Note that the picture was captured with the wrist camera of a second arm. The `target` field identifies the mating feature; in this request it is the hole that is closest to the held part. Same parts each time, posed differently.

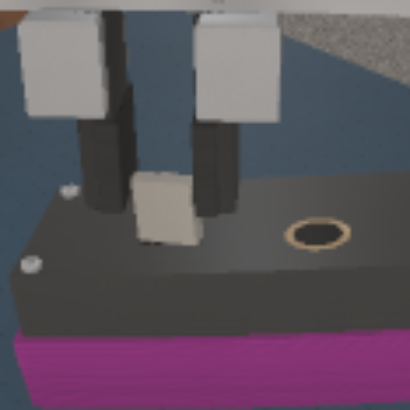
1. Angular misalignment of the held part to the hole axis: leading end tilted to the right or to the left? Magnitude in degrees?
0.0°
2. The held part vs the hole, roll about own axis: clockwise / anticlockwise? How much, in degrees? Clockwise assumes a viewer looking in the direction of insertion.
16.4° clockwise
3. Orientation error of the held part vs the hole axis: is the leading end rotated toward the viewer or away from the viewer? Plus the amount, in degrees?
0.0°
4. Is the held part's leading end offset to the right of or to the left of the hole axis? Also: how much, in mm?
0.0 mm
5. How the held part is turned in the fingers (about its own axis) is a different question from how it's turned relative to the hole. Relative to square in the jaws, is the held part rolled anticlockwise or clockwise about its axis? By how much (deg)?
16.6° clockwise
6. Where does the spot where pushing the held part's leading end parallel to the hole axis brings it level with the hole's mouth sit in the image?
[171, 239]
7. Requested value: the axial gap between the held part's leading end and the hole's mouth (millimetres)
0.1

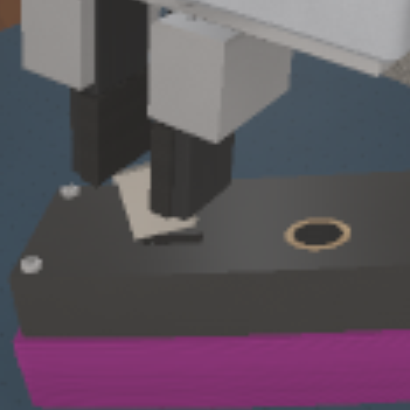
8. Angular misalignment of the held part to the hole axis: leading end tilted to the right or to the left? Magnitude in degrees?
9.1° right
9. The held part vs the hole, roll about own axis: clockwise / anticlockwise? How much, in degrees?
2.3° anticlockwise
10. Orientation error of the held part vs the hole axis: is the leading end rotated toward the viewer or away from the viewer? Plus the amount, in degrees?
11.6° toward
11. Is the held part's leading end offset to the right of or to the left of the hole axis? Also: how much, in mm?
1.0 mm left
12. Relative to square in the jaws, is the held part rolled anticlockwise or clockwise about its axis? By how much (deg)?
28.8° anticlockwise
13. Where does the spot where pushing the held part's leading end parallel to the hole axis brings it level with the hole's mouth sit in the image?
[168, 244]
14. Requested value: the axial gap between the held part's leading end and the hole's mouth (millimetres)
4.7

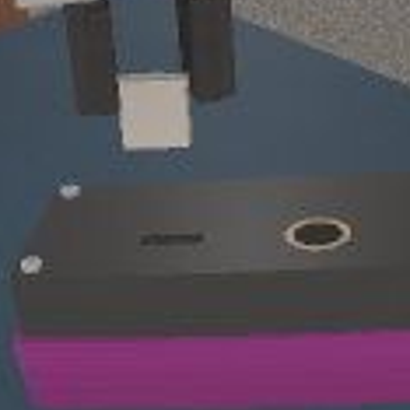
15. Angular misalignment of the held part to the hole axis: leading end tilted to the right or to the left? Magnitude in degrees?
1.4° left
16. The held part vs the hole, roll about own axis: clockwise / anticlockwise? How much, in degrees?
0.8° clockwise
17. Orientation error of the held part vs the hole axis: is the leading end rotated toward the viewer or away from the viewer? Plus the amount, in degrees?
1.5° away
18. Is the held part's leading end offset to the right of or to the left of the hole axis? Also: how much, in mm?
0.3 mm left
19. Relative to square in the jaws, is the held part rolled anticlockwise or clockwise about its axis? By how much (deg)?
16.1° clockwise
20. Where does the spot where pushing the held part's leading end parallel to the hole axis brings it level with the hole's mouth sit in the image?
[170, 242]
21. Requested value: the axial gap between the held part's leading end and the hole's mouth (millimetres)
30.6

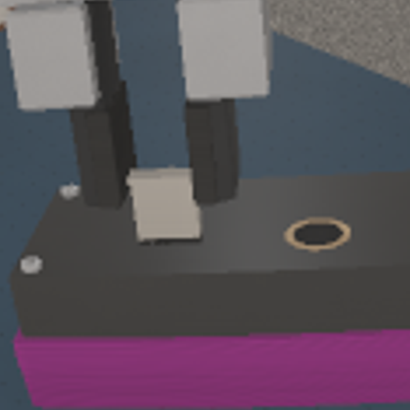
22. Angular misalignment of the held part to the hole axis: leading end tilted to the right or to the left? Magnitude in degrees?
0.0°
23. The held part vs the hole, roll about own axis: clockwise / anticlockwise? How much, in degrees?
0.0°
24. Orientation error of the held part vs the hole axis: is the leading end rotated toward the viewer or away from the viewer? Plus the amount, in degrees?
0.0°
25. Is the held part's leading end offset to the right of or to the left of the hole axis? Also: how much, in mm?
0.0 mm
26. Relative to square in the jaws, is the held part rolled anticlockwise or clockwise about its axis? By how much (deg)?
0.0°
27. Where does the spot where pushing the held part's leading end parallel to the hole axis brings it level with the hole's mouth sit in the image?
[171, 239]
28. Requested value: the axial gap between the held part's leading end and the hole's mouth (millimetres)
1.6

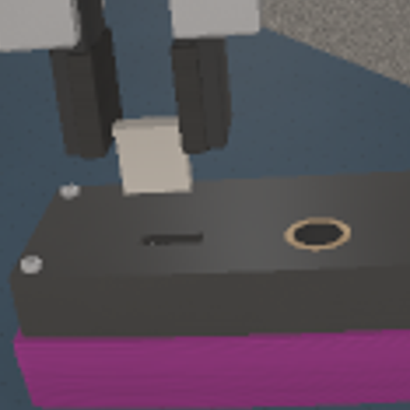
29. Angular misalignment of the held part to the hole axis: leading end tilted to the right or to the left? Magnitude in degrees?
0.8° right
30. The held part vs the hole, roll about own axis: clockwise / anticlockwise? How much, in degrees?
0.0°
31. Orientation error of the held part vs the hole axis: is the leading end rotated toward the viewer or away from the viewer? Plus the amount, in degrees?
2.0° away
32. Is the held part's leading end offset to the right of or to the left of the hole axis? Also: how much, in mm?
1.7 mm left
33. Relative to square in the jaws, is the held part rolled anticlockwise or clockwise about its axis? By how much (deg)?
0.0°
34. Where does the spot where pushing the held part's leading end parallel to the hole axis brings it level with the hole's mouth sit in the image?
[167, 252]
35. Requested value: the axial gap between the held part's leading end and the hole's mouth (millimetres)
20.2

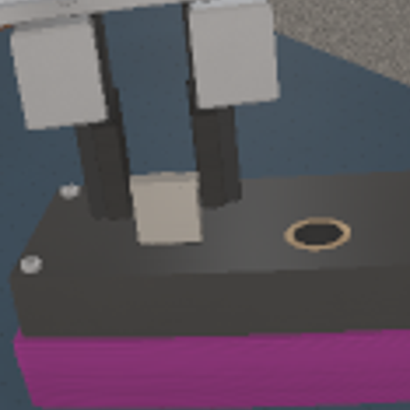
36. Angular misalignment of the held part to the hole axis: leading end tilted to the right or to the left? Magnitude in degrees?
0.1° right
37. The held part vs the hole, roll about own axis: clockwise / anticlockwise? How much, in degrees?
0.0°
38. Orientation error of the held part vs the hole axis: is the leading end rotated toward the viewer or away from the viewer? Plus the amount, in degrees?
0.0°
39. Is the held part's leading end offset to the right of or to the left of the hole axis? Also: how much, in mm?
0.1 mm right
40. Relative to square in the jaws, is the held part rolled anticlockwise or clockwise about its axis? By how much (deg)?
9.6° clockwise
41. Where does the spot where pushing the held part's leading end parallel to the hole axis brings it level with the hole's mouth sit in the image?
[171, 239]
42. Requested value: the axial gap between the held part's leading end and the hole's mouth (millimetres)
0.2

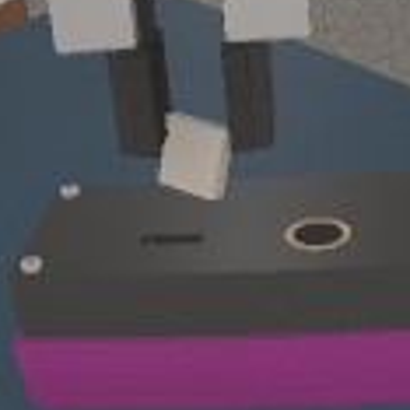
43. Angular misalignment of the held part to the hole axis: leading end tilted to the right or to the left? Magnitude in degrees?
15.4° left
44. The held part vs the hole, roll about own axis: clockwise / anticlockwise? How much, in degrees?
26.4° clockwise
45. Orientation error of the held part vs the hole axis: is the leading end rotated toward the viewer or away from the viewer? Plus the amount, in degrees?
8.2° toward
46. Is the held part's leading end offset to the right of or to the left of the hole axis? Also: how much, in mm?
7.0 mm right
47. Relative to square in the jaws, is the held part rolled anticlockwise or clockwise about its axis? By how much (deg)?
25.0° clockwise
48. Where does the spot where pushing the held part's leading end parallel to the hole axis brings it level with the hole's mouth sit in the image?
[196, 244]
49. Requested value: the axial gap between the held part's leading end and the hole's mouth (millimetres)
17.3

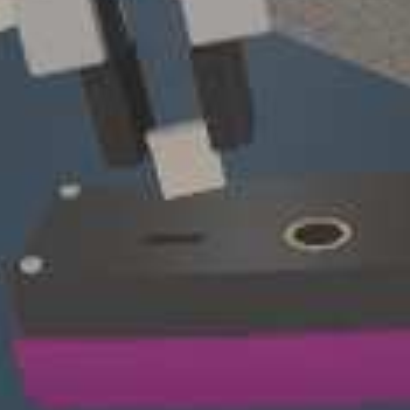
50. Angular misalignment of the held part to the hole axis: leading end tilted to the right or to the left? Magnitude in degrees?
6.7° right
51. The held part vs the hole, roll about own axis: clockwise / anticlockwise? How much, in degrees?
9.8° anticlockwise
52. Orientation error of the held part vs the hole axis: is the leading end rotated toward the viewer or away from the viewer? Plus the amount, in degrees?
1.6° toward
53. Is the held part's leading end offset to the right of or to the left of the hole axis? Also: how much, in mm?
8.5 mm right
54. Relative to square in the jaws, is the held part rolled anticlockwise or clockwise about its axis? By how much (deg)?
9.8° anticlockwise
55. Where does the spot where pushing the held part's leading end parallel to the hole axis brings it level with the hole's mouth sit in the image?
[199, 227]
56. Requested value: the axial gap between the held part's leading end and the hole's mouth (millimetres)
12.5
